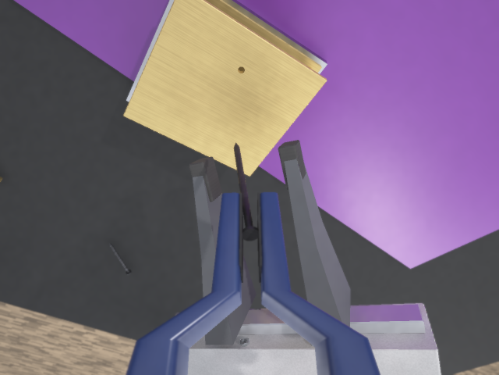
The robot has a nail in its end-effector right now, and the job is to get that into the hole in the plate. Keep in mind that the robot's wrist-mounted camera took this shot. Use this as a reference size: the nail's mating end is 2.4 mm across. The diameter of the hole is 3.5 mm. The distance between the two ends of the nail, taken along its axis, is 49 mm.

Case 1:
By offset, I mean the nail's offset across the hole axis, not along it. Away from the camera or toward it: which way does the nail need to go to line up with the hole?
toward

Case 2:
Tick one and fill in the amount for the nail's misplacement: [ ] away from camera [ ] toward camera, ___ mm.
Away from camera, 7 mm

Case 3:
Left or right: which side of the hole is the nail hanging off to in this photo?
left

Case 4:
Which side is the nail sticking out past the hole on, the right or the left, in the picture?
left

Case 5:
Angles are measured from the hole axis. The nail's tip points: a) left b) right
a
